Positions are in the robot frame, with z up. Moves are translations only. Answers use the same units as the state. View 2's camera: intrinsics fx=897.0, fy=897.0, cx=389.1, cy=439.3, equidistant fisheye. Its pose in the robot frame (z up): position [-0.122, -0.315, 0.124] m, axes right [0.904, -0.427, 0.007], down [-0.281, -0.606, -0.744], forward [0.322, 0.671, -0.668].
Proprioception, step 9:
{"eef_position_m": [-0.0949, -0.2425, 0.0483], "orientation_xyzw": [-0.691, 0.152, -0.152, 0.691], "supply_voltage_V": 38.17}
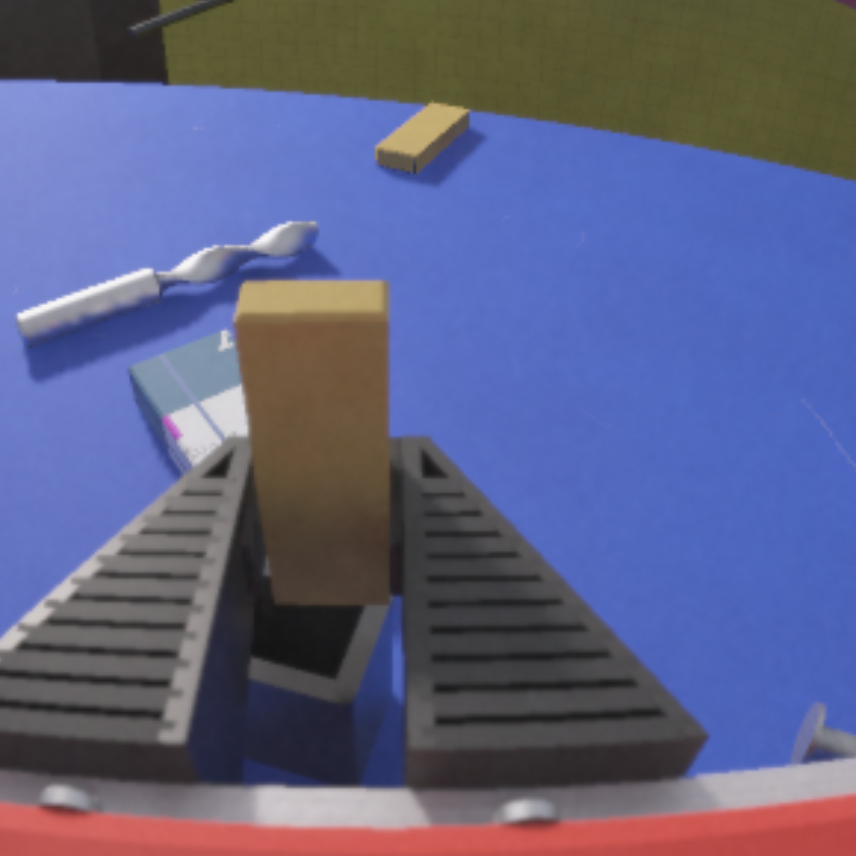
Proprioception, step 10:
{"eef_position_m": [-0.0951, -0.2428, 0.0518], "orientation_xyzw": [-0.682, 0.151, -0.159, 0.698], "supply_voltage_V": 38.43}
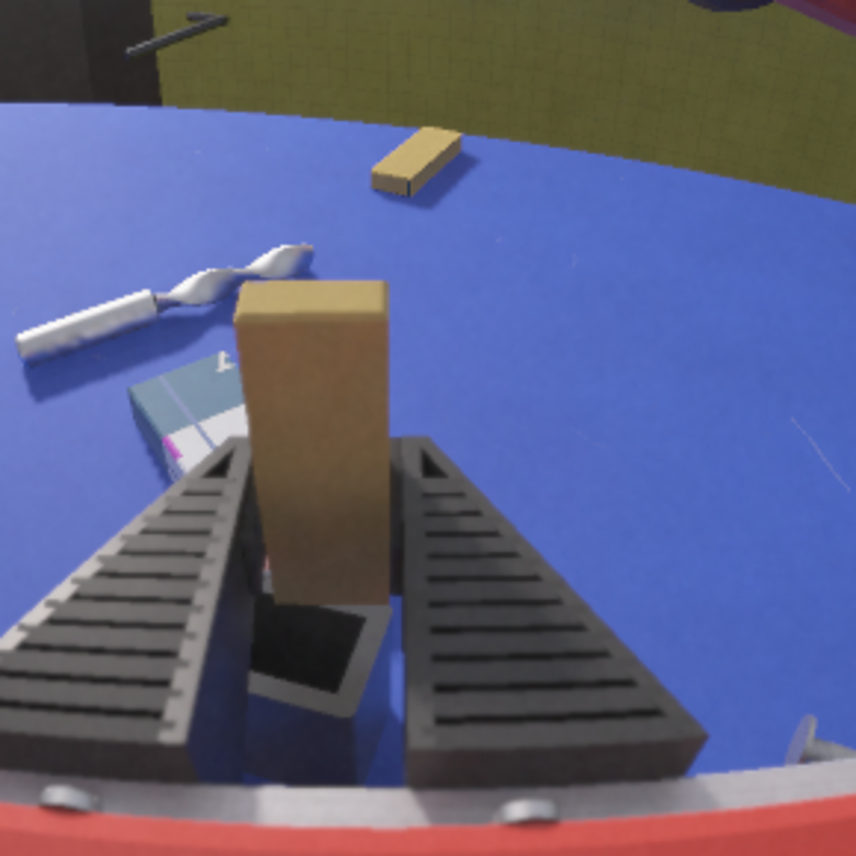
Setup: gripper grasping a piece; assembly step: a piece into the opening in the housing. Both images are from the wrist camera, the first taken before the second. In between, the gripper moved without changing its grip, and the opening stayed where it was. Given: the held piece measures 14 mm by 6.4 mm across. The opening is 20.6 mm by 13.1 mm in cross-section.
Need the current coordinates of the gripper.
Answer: [-0.0951, -0.2428, 0.0518]
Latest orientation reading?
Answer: [-0.682, 0.151, -0.159, 0.698]
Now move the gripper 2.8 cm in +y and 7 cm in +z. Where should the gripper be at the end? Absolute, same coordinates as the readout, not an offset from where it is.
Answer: [-0.0951, -0.2148, 0.1218]
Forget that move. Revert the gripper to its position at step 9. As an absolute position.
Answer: [-0.0949, -0.2425, 0.0483]
